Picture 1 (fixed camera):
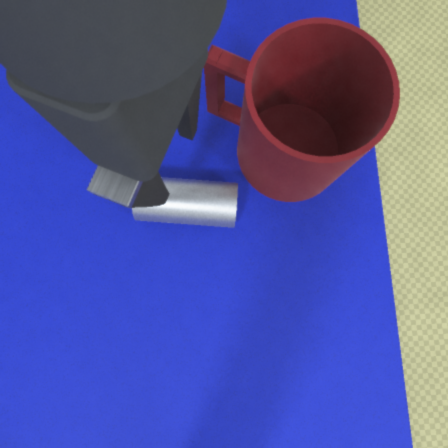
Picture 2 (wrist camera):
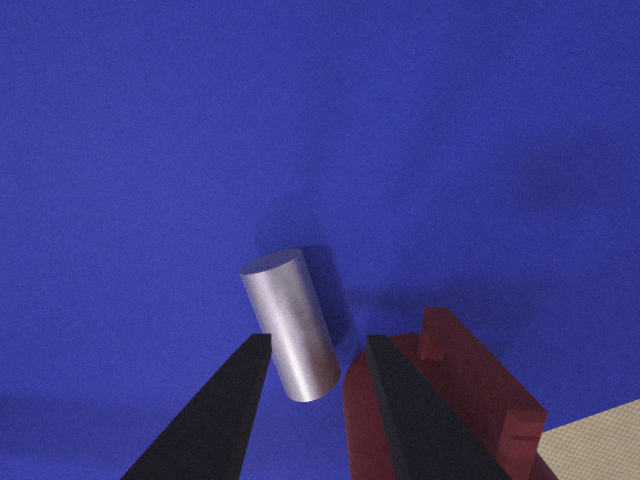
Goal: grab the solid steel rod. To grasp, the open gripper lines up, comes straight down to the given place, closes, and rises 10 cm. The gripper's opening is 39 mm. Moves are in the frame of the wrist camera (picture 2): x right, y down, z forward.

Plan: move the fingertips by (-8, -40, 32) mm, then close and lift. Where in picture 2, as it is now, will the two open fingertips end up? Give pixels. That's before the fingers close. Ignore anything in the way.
(266, 243) and (340, 244)

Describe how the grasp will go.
A finger catches its edge, and pushes it aside.

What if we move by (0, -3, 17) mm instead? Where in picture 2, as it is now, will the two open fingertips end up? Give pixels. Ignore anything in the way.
(277, 323) and (359, 323)

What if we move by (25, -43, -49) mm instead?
(339, 235) and (502, 237)

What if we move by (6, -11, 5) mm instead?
(288, 313) and (378, 313)

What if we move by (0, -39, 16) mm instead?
(277, 246) and (360, 247)

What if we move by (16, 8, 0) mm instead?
(311, 363) and (405, 363)

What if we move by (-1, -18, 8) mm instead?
(272, 294) and (360, 294)
